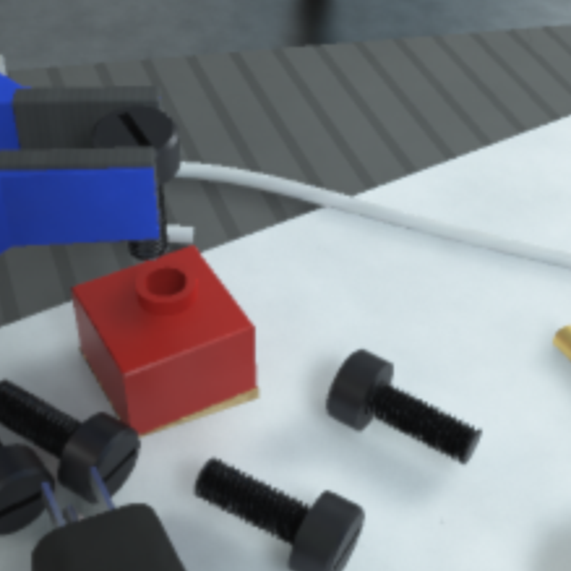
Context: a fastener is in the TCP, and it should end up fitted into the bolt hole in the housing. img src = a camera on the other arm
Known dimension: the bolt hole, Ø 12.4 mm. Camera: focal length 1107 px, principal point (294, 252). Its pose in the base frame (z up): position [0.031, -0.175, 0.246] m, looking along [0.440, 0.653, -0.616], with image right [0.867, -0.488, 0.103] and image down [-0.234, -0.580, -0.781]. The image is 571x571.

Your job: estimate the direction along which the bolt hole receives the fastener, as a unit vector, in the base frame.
[0.11, 0.00, -0.99]

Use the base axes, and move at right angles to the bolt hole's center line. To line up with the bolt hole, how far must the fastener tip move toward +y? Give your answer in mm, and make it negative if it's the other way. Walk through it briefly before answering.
Move to the right ≈ 4.0 mm, along [0.93, -0.35, 0.10]
Move further from the camera ≈ -2.3 mm, along [0.34, 0.94, 0.04]
y: 4.0 × -0.35 + -2.3 × 0.94 = -3.6 mm
Final answer: -3.6

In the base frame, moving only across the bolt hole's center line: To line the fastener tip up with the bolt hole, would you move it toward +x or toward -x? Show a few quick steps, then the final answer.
Move to the right ≈ 4.0 mm, along [0.93, -0.35, 0.10]
Move further from the camera ≈ -2.3 mm, along [0.34, 0.94, 0.04]
x: 4.0 × 0.93 + -2.3 × 0.34 = 2.9 mm
Final answer: +x

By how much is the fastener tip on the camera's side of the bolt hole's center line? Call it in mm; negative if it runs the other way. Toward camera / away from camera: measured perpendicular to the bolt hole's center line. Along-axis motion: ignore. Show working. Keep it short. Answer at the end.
Tip at (148, 247), bolt hole at (165, 281)
Gap along the axis ≈ 11.9 mm
Pushed straight in, it lands at (151, 278)
Its miss has a component of 5.2 px further from the camera
Scale that way ≈ 2.29 px/mm
Offset = 5.2 / 2.29 = 2.3 mm
Final answer: -2.3

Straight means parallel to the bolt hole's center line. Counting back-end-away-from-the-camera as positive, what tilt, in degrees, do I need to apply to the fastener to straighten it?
4 degrees

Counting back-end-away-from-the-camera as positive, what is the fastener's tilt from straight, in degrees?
-4 degrees

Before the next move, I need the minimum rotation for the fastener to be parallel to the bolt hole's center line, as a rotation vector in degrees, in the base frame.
[-4, 2, 0]
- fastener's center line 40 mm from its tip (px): (135, 140)
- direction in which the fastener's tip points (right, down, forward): [-0.01, 0.70, 0.72]
